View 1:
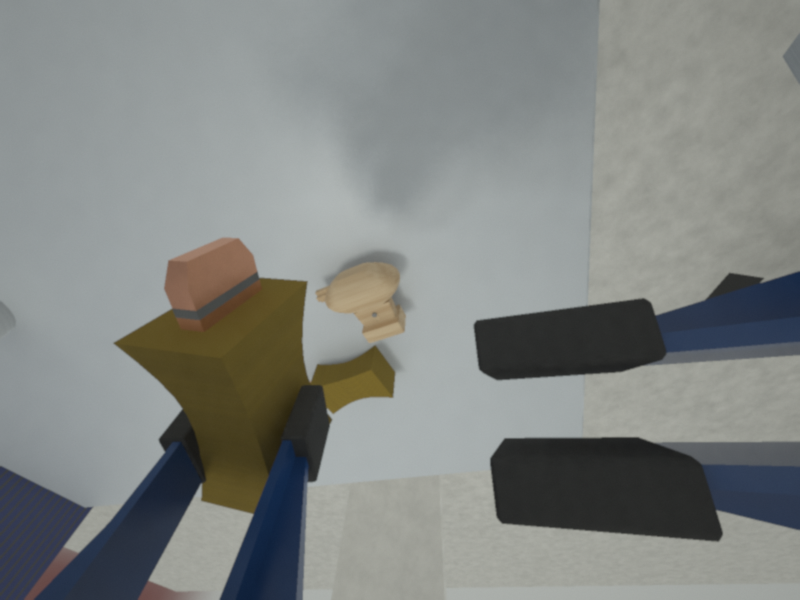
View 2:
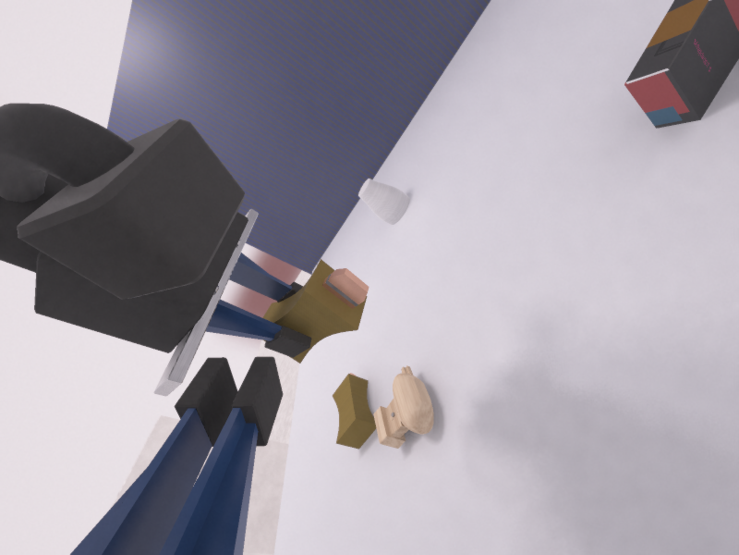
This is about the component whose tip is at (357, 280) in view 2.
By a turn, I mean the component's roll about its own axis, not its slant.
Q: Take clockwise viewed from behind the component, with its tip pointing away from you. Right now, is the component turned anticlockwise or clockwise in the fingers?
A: anticlockwise

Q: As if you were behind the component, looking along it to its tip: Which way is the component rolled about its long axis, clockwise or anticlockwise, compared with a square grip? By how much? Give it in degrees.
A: 12 deg anticlockwise

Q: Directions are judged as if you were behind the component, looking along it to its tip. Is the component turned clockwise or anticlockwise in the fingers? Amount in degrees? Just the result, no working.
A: 12 deg anticlockwise

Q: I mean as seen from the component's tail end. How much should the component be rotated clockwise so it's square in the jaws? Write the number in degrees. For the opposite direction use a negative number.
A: +12
